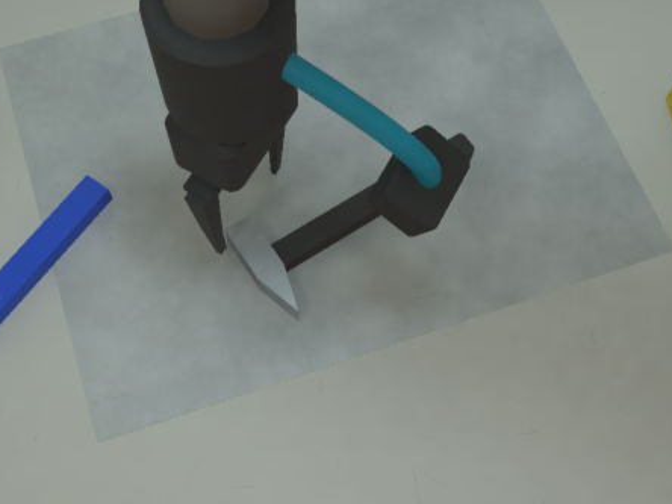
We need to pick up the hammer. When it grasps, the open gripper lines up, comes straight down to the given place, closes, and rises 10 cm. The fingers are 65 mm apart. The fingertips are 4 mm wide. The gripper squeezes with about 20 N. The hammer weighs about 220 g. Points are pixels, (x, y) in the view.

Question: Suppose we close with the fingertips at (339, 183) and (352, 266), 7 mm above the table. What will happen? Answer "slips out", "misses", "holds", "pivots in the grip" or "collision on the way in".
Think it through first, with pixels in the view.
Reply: Way in: clear.
The fingers overlap it by 8 mm from their tips.
Width at the pads: 20 mm
Once gripped, the pads press on it about 20° from head-on.
Weight: about 220 g
Center of mass: (276, 255), 56 mm horizontally from the middle of where it's gripped
That's more twist than the pads can resist.
Answer: pivots in the grip
